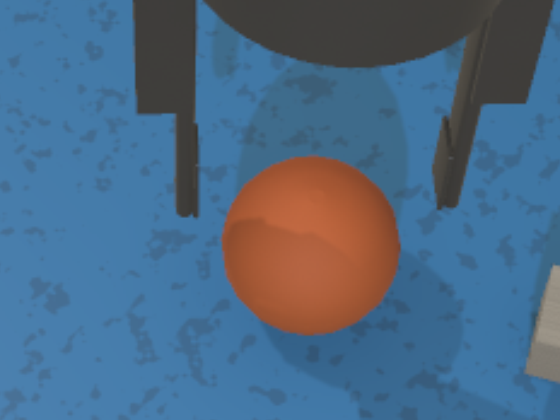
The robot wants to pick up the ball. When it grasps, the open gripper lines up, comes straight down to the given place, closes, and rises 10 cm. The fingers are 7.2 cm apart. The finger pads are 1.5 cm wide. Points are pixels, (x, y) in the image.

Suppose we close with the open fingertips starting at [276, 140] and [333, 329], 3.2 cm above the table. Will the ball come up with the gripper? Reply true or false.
true
